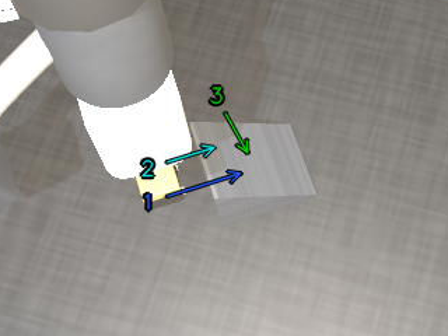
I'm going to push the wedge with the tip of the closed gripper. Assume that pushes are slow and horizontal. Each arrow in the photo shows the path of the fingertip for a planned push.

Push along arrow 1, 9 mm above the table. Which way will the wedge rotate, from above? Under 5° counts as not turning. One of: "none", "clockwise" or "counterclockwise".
none

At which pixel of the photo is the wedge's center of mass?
(241, 169)

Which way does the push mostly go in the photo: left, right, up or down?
right

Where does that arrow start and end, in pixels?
From (167, 196) to (240, 173)
